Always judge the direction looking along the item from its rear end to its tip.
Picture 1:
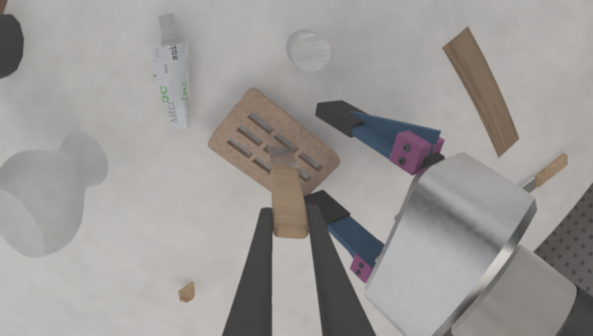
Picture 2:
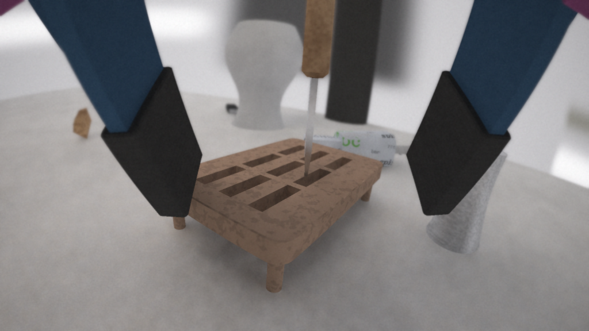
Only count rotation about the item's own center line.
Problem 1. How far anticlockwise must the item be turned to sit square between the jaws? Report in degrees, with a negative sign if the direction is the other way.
12
